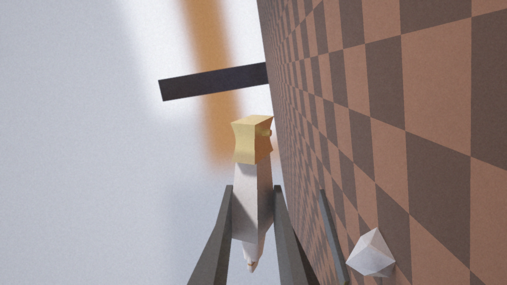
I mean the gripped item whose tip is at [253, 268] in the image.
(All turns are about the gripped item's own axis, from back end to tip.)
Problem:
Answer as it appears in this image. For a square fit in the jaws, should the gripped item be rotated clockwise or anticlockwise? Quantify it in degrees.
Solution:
23° anticlockwise
